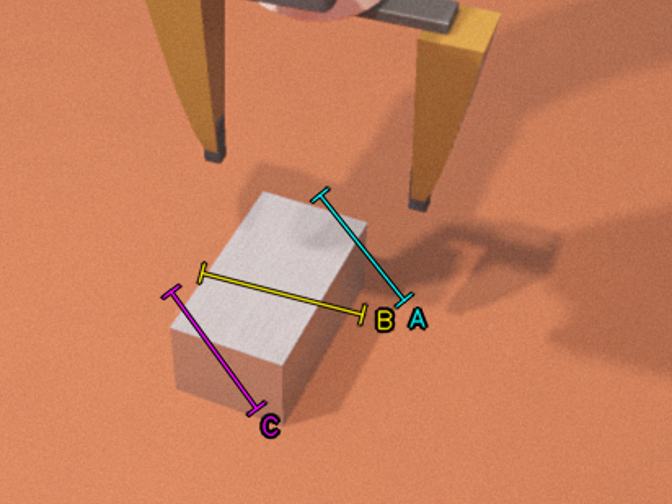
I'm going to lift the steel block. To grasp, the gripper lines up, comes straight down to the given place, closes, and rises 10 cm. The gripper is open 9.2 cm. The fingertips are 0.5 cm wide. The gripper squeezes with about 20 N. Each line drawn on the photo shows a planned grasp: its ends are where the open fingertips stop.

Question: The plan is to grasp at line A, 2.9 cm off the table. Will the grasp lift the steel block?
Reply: No
